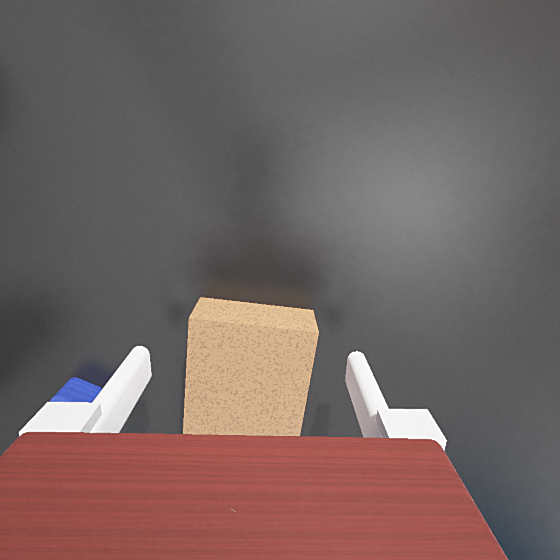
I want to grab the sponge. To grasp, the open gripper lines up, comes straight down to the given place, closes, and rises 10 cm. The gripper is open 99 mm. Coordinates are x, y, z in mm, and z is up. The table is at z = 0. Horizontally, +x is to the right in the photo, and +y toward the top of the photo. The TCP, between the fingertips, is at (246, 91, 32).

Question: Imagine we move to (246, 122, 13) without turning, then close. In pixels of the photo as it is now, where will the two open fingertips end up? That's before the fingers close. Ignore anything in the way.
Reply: (155, 292) and (342, 298)

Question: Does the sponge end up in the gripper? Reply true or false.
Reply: false
